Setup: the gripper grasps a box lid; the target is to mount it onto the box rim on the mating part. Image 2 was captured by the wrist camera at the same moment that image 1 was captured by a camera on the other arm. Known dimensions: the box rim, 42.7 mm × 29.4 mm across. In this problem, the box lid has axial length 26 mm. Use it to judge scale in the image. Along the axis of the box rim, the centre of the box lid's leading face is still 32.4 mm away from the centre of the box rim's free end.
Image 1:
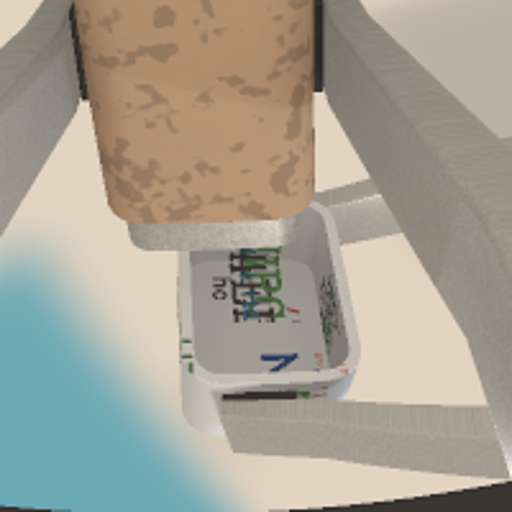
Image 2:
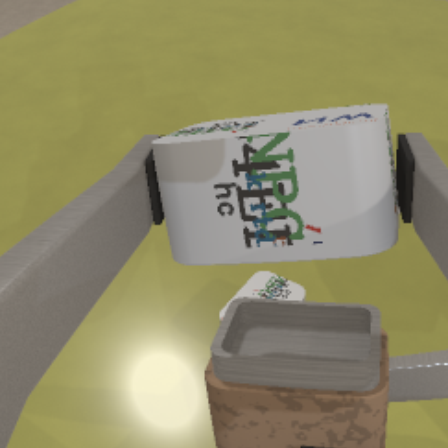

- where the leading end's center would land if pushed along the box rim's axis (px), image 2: (295, 347)
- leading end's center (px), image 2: (291, 234)
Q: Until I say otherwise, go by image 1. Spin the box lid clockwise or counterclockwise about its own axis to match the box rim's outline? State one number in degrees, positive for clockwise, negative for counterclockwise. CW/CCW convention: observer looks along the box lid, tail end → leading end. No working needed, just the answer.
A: -2.6
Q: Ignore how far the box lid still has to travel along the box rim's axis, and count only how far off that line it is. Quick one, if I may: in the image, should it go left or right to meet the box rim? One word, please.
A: left
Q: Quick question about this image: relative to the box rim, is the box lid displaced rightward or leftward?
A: It's displaced rightward.
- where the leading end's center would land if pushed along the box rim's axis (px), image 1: (257, 169)
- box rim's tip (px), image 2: (299, 329)
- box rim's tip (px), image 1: (214, 171)
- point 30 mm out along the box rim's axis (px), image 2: (296, 228)
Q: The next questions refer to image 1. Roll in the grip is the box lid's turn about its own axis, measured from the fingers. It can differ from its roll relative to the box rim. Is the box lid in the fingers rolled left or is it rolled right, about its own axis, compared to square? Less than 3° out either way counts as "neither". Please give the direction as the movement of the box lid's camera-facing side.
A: right
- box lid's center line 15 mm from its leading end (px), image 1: (259, 319)
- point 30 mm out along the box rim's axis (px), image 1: (225, 277)
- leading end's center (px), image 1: (264, 283)
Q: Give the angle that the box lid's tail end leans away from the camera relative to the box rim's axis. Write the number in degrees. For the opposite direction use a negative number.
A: 8.4
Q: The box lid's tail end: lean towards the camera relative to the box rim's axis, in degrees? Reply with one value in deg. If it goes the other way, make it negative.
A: -8.4
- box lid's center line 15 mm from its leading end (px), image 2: (281, 170)
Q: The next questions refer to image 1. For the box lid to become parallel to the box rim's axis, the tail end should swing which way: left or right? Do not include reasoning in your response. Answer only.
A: right
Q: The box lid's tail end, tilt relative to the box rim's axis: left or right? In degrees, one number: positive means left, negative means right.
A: 6.1
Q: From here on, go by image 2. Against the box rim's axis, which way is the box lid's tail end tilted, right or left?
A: left
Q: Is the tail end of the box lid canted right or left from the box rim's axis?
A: left
